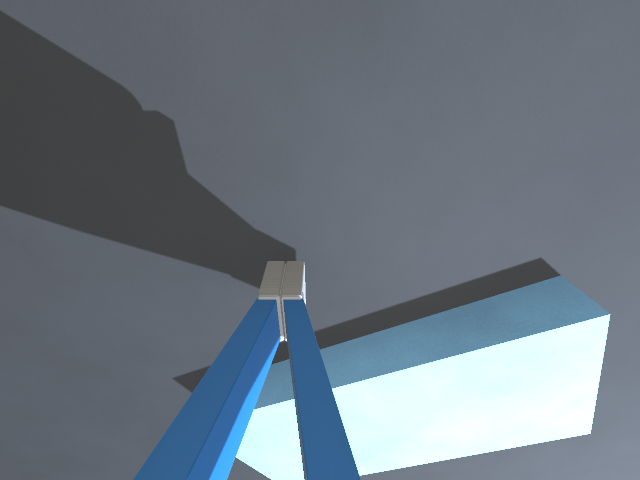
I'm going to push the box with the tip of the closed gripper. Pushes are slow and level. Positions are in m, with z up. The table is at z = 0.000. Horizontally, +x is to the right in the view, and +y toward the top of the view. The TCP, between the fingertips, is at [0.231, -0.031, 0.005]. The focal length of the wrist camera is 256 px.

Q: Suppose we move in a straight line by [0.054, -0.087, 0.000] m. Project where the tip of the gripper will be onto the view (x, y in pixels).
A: [388, 395]

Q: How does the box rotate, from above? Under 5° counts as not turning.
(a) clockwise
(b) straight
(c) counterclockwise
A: b
